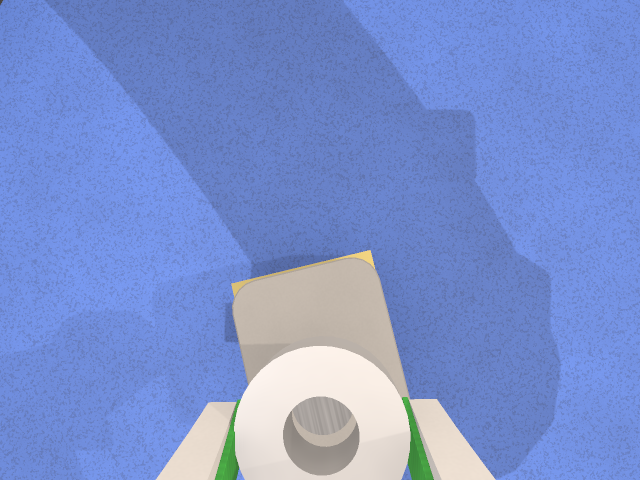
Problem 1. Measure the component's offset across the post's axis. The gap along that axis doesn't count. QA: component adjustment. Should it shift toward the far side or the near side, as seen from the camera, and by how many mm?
Near side, 1.7 mm

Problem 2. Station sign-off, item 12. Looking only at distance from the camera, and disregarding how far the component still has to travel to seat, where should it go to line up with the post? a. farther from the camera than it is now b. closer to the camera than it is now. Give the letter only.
b

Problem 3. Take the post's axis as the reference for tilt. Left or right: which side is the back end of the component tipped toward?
Left

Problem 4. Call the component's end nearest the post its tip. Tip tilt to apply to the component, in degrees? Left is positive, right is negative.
+3°
